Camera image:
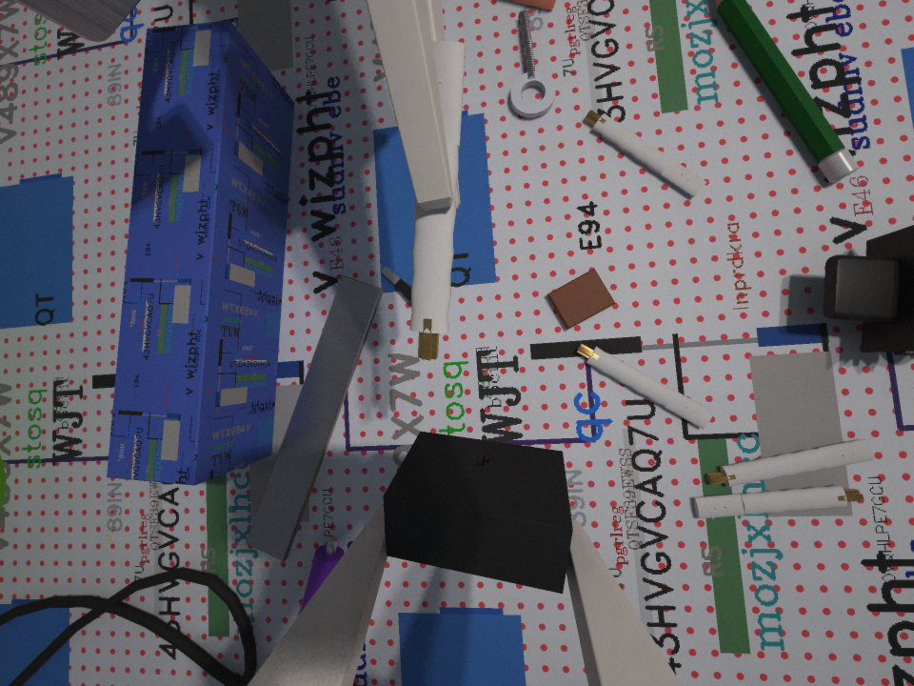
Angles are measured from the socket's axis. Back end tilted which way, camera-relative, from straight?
Away from the camera.
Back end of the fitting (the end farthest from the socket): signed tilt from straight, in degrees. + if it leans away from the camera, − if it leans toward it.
7°
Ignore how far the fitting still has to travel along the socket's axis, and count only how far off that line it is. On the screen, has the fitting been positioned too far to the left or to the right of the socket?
It has been positioned too far to the left.
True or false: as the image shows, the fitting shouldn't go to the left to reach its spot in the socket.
True
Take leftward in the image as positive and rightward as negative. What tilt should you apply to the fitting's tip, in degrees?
-2°
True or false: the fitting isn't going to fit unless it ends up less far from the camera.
True
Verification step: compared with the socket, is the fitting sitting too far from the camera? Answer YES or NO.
YES
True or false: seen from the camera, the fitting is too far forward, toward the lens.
False
